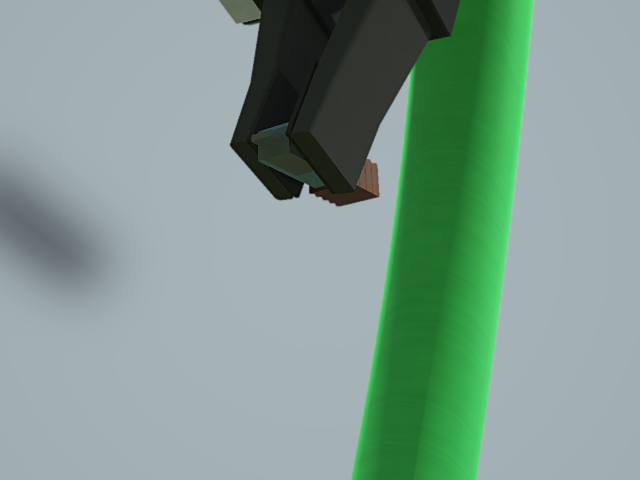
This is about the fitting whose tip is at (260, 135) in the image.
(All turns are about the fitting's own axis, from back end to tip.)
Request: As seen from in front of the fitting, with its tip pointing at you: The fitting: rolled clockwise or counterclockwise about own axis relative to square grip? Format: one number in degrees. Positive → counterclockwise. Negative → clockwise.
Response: +7.2
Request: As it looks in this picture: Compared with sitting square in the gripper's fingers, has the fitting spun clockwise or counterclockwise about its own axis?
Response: Counterclockwise
